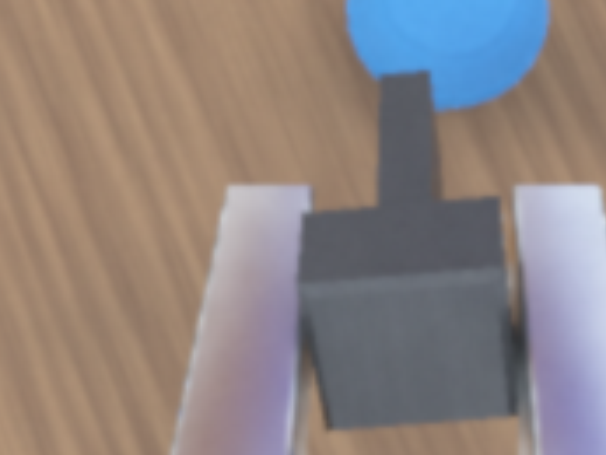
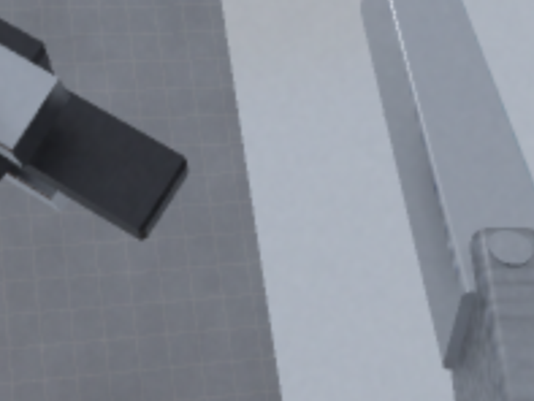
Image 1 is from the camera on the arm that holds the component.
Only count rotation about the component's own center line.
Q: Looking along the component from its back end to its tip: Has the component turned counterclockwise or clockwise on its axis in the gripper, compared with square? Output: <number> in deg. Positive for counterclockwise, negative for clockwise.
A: +6
